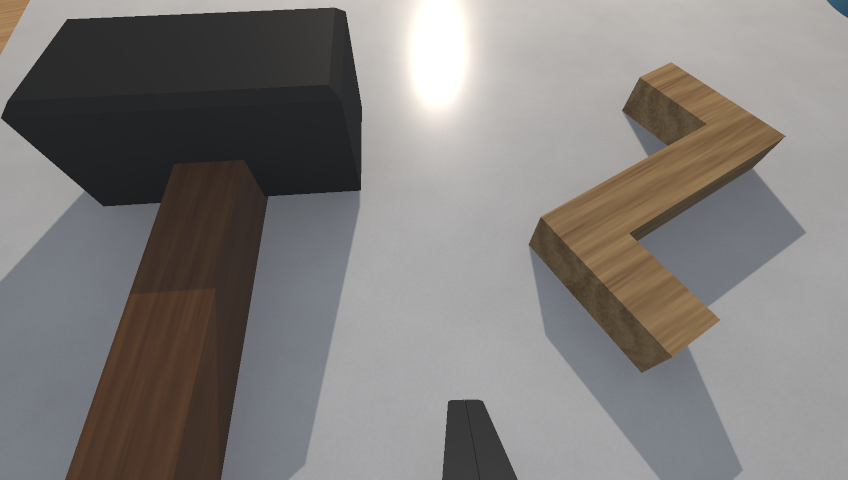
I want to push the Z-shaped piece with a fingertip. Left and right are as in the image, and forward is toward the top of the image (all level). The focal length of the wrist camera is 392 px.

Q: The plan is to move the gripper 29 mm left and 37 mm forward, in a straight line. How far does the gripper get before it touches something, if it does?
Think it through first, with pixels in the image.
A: Path of the gripper's tip: (464, 409) to (362, 276)
Height above the table: 11 mm to 11 mm
Nothing is in the way.
Answer: All the way

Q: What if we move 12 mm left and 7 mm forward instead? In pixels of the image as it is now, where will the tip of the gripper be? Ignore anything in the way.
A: (416, 382)

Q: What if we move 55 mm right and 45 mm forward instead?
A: (634, 251)
